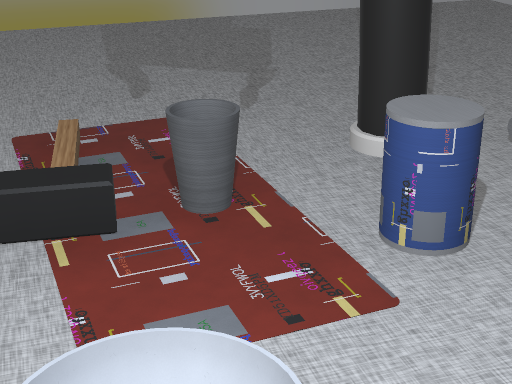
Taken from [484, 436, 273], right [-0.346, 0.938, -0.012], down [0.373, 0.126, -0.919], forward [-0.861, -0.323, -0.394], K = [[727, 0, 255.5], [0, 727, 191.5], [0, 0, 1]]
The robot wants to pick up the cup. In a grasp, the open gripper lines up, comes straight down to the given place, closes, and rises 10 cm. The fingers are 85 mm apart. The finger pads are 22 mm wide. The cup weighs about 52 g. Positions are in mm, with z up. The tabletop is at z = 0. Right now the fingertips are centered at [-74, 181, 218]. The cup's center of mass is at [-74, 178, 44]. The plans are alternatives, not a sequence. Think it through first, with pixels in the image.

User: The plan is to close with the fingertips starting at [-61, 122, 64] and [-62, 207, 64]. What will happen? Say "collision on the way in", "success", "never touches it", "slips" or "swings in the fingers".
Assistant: Open fingertips: [140, 135] and [228, 145]
Their height above the table: 64 mm
Way in: a finger hits the cup at [232, 112].
Answer: collision on the way in

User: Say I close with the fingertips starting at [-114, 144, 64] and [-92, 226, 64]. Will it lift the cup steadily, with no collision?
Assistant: Open fingertips: [188, 120] and [261, 136]
Their height above the table: 64 mm
Way in: clear.
The fingers overlap it by 26 mm from their tips.
They meet a corner or a slope.
That's too steep for friction to hold.
Answer: No

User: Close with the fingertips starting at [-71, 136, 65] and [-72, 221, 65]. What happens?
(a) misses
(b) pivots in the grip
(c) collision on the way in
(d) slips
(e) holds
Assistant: Open fingertips: [160, 133] and [248, 142]
Their height above the table: 65 mm
Way in: clear.
The fingers overlap it by 26 mm from their tips.
Width at the pads: 64 mm
Once gripped, the pads press on it head-on.
Weight: about 52 g
Center of mass: [204, 159], 3 mm horizontally from the middle of where it's gripped
The pads can hold that.
Answer: e

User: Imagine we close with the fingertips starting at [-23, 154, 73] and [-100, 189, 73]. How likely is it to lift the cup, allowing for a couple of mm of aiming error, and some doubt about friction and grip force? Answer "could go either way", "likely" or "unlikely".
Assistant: Open fingertips: [152, 143] and [226, 120]
Their height above the table: 73 mm
Way in: a finger hits the cup at [228, 101].
Answer: unlikely
